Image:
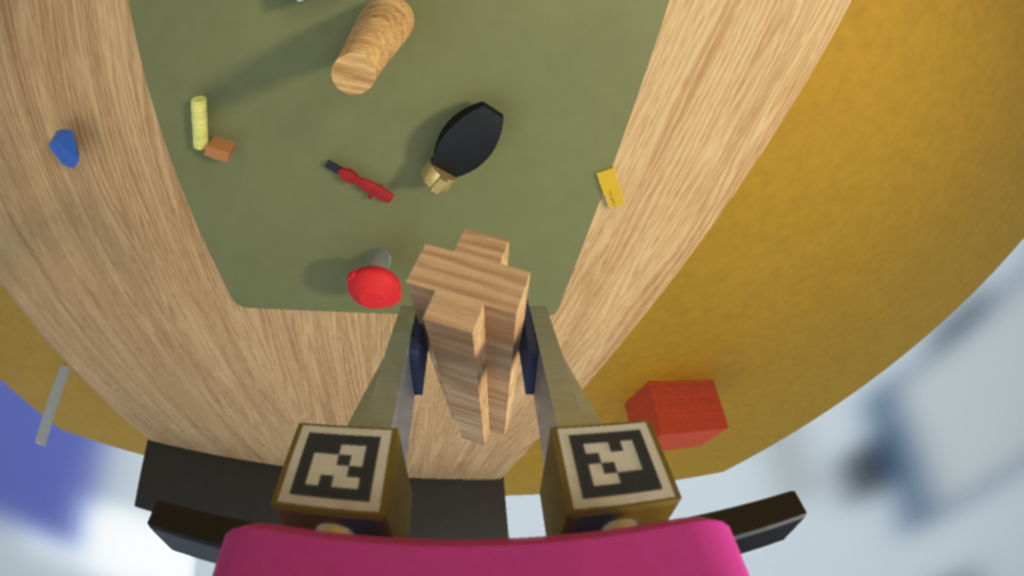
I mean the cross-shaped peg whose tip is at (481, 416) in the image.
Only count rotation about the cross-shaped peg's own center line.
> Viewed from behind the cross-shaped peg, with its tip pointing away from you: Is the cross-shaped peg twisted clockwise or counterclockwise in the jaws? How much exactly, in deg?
Clockwise, 19°

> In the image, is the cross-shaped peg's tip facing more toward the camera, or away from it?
Away
